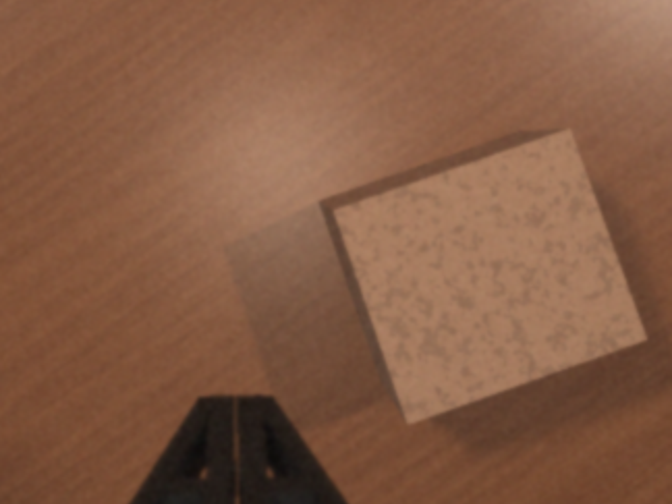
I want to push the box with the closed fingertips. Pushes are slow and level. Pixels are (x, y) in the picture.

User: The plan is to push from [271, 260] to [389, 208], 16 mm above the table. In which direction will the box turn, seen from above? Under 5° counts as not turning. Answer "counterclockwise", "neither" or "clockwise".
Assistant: clockwise
